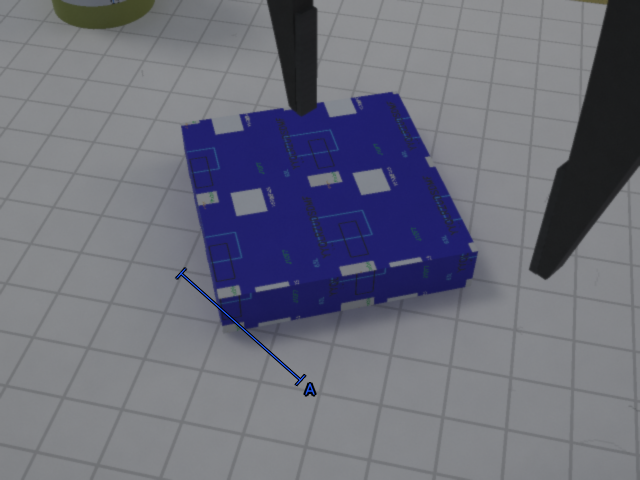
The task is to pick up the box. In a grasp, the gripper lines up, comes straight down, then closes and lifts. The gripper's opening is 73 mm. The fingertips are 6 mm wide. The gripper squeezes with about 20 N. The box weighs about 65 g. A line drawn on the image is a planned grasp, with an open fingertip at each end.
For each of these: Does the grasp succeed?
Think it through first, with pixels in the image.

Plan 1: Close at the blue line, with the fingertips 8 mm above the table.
Open fingertips: (181, 273) and (300, 380)
Way in: clear.
The fingers overlap it by 14 mm from their tips.
They meet a corner or a slope.
That's too steep for friction to hold.
Answer: No.
